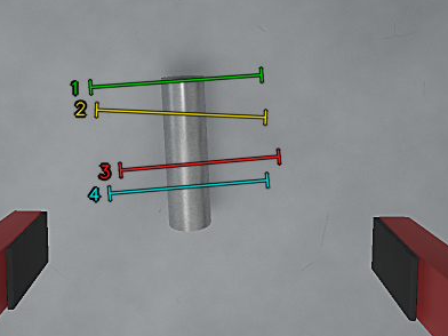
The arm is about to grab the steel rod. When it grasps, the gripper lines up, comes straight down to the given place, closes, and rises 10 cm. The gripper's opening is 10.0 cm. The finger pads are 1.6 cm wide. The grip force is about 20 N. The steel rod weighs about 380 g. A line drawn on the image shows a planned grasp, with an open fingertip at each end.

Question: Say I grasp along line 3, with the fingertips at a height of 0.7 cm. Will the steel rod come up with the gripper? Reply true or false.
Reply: true
